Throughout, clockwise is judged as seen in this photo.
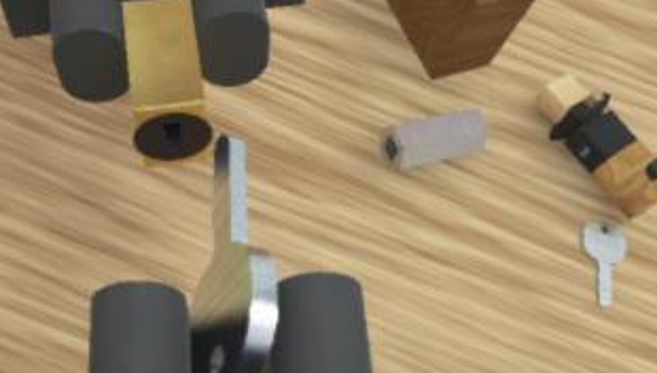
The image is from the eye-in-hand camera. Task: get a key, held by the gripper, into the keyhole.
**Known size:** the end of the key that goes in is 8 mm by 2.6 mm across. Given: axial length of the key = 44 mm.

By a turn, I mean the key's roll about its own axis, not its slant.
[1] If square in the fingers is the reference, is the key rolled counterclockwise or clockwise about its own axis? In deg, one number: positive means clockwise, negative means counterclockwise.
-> 27.4

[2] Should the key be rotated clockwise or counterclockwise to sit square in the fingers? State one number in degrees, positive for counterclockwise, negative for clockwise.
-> 27.4
